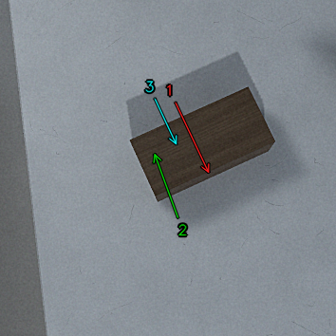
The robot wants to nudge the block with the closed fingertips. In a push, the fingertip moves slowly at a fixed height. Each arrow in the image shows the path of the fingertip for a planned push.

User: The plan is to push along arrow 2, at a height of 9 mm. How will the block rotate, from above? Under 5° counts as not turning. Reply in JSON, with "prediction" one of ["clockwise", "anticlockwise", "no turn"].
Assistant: {"prediction": "clockwise"}
